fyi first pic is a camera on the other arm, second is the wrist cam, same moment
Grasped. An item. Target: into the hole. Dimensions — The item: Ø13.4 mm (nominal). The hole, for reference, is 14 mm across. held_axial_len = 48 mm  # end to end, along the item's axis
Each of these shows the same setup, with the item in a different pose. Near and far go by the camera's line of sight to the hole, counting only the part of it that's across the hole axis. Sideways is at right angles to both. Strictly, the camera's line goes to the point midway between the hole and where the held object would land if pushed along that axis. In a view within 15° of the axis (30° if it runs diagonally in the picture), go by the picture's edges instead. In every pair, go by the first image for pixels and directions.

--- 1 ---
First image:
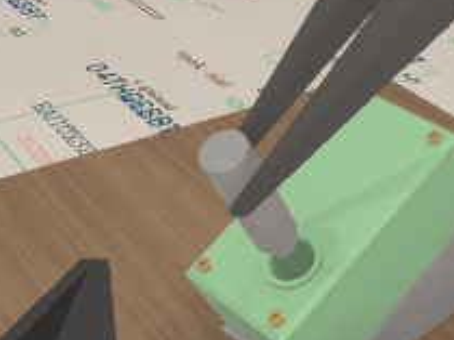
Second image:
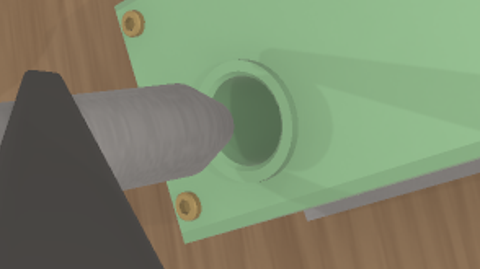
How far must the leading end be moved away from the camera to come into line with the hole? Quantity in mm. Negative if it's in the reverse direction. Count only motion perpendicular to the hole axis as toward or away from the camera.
-0.2
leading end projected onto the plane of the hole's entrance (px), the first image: (290, 257)
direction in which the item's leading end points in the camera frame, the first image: [0.31, 0.54, 0.78]
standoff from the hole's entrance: 6.0 mm

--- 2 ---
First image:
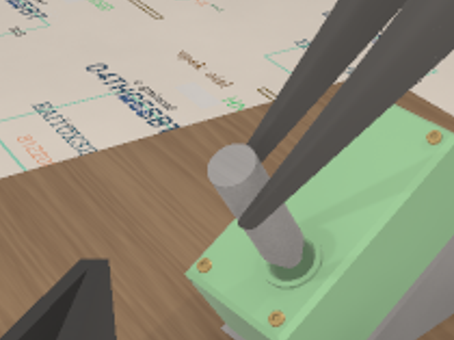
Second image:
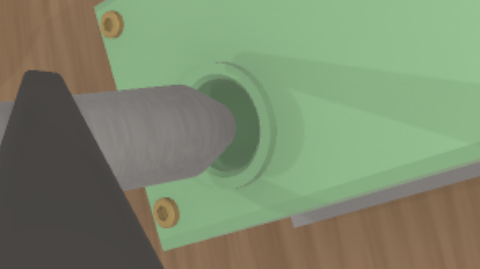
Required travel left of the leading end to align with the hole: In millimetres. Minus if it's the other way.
0.0
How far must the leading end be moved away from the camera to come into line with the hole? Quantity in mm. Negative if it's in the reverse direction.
0.0
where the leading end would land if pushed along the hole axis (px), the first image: (290, 258)
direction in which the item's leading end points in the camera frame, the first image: [0.31, 0.54, 0.78]
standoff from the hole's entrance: 0.1 mm

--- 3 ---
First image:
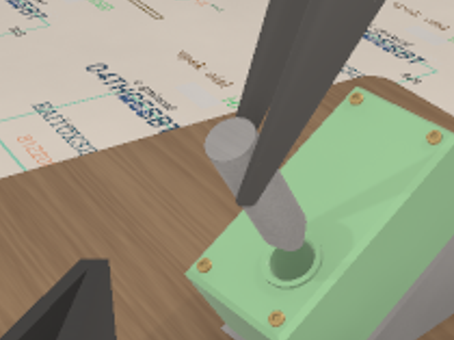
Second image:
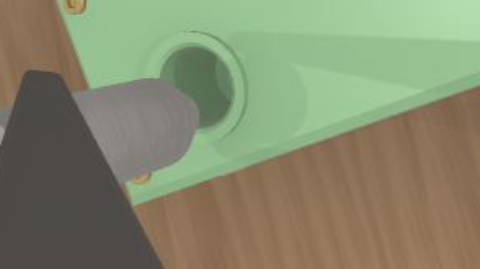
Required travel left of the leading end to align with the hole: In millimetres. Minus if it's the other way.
3.1
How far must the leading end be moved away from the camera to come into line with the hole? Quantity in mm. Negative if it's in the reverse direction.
2.8
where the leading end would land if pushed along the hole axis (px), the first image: (303, 259)
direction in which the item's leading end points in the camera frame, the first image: [0.32, 0.55, 0.77]
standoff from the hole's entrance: 10.3 mm

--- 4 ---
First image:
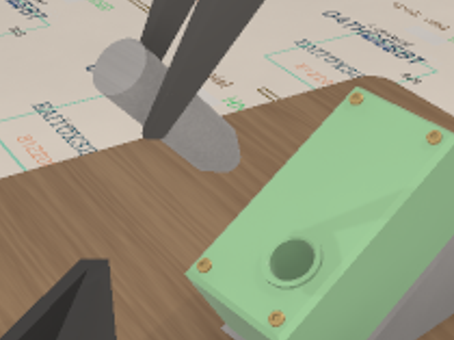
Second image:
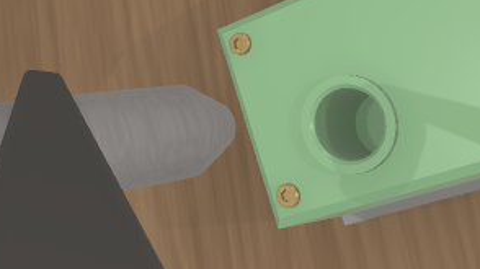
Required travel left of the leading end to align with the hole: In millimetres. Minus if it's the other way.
0.1
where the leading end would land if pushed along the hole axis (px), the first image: (291, 258)
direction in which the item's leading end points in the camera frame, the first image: [0.42, 0.36, 0.83]
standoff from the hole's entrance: 49.9 mm

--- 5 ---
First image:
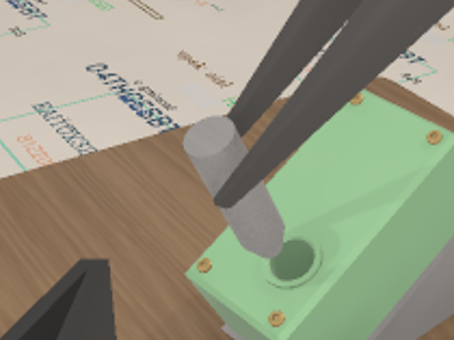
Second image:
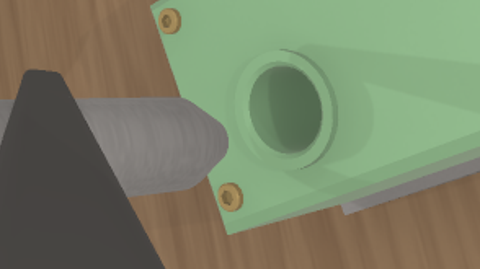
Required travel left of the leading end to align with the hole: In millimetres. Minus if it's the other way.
-3.3
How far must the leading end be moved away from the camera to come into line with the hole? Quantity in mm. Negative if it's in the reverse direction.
3.4
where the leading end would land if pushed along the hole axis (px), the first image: (286, 272)
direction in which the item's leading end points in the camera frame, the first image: [0.30, 0.61, 0.74]
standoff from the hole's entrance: 13.6 mm
